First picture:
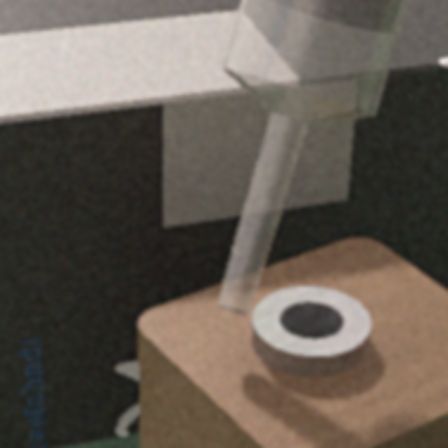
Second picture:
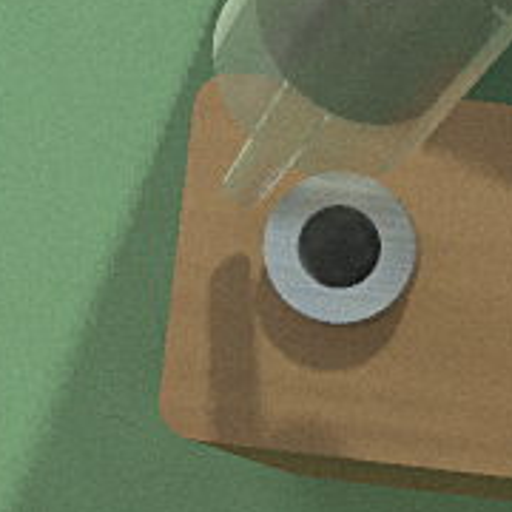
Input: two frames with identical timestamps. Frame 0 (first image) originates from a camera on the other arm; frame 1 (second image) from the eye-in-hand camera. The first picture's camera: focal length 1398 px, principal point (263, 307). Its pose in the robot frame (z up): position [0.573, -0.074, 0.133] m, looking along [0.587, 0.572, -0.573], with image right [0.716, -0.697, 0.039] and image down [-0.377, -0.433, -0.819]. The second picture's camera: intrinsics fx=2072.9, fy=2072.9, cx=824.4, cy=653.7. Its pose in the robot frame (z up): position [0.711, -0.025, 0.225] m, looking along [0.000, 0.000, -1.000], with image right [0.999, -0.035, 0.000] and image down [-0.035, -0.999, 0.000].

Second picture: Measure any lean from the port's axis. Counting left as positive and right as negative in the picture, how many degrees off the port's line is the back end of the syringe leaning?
-29.7°

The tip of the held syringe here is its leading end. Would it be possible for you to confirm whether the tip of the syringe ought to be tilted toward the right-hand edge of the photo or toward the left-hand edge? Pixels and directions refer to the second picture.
It ought to be tilted toward the right-hand edge.

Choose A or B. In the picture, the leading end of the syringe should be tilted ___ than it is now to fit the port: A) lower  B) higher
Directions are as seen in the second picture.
B

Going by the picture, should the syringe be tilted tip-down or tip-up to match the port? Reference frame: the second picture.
tip-up

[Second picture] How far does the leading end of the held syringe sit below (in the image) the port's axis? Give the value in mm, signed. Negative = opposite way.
-4.7
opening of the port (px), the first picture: (311, 320)
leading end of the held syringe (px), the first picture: (232, 309)
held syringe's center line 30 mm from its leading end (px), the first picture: (311, 47)
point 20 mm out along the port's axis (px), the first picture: (322, 165)
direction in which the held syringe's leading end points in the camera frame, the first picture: [-0.29, 0.95, 0.11]
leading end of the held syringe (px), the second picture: (243, 188)
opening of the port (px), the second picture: (339, 247)
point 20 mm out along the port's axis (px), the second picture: (279, 197)
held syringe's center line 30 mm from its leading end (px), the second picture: (346, 45)
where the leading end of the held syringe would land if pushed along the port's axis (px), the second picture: (250, 194)
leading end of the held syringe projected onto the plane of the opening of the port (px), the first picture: (232, 326)

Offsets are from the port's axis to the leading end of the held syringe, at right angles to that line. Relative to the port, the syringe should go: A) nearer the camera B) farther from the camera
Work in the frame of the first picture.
B

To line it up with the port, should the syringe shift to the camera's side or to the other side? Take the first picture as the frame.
the other side

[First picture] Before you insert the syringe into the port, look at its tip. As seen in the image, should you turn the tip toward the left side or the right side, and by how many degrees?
The right side, 13.9 degrees
